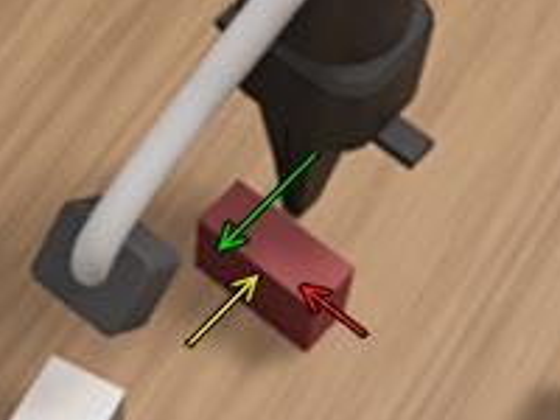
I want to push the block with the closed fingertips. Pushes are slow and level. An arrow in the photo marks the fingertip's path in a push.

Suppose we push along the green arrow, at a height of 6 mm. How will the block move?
It slides, and turns counterclockwise by about 35° (seen from above).
